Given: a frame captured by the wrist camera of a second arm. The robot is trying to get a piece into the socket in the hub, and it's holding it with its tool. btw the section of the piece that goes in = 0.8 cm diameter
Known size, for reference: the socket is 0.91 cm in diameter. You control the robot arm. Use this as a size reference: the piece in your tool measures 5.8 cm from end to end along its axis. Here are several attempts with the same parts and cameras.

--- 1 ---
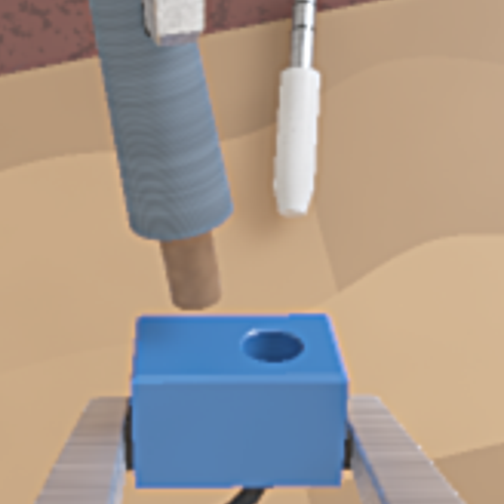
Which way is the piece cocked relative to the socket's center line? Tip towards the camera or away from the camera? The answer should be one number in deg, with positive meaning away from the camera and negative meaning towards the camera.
3

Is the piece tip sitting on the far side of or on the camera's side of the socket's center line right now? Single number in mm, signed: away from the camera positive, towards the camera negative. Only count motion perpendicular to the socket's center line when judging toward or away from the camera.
2.8
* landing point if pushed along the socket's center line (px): x=197, y=333
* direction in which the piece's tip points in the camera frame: [0.18, 0.88, 0.44]

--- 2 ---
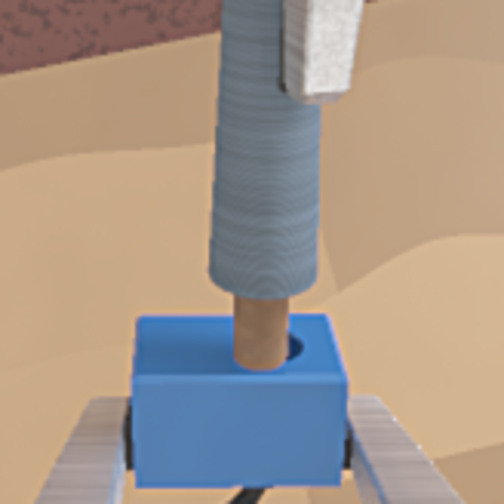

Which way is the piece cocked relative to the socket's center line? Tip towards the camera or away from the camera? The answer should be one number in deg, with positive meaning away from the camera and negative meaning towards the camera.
1

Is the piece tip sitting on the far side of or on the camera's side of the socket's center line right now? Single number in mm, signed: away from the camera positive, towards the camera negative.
-3.7
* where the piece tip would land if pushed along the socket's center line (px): x=259, y=357
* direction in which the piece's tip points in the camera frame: [0.02, 0.90, 0.43]

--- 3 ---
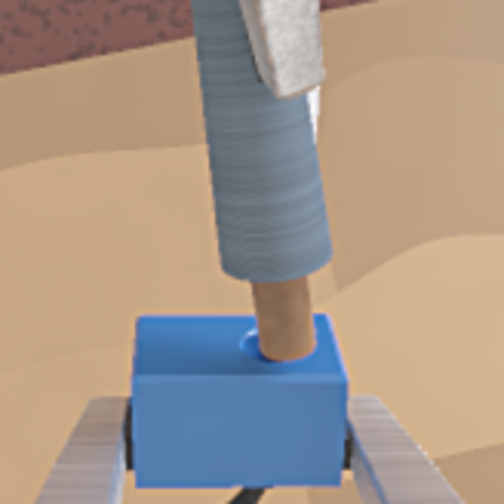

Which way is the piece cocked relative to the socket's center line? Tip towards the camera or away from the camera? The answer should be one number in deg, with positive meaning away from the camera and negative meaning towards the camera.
-2

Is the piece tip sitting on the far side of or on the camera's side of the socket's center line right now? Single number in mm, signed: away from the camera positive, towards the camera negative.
-6.7
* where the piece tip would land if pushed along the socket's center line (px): x=287, y=370
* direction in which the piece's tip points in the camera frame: [0.17, 0.92, 0.36]

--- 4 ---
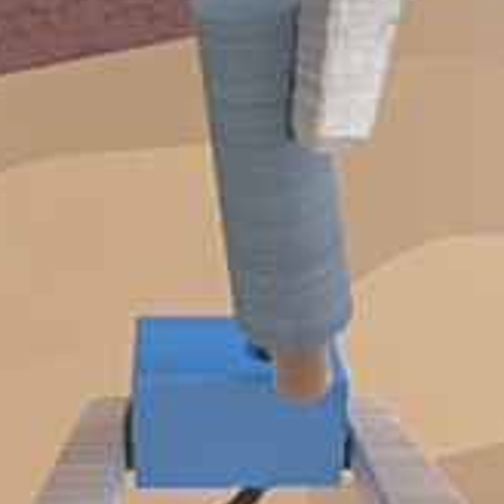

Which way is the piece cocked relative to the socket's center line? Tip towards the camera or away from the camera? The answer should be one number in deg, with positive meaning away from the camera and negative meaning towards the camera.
15

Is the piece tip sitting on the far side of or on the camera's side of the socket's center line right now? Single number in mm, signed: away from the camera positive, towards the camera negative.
-10.9
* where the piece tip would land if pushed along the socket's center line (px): x=302, y=388
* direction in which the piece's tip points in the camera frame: [0.19, 0.77, 0.61]

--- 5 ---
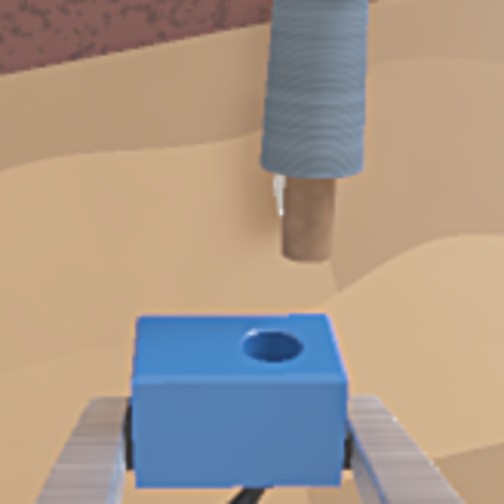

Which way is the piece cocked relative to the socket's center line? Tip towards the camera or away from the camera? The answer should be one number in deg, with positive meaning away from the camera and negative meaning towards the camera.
-7

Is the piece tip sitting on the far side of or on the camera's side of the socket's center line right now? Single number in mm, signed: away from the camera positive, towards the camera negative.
9.1
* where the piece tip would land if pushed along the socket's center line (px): x=303, y=316
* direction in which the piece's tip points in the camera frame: [-0.01, 0.95, 0.31]

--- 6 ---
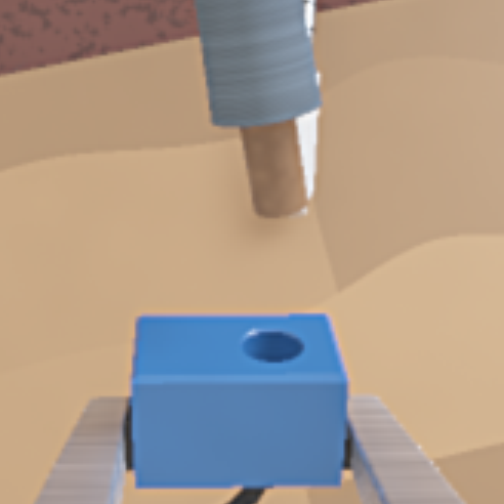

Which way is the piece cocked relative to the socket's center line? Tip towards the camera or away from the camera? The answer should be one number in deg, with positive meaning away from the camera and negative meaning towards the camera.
-5

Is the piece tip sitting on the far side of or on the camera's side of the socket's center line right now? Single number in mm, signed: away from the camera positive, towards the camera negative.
1.7
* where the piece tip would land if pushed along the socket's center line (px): x=276, y=339
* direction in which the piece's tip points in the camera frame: [0.19, 0.93, 0.31]

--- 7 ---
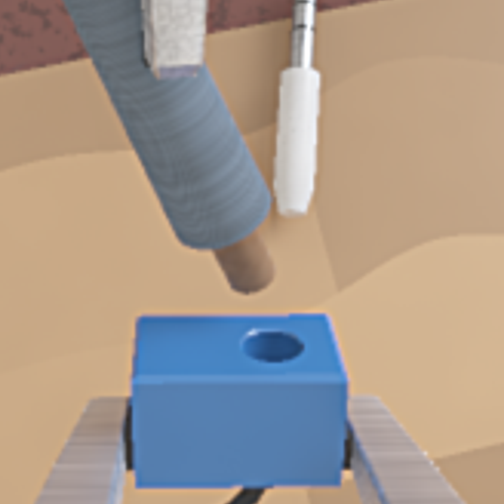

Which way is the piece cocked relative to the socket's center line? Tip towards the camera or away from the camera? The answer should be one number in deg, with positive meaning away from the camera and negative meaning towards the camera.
18

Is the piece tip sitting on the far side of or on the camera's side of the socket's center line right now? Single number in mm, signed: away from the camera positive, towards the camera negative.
9.0
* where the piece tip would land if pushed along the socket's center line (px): x=252, y=314
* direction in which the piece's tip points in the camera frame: [0.39, 0.70, 0.60]
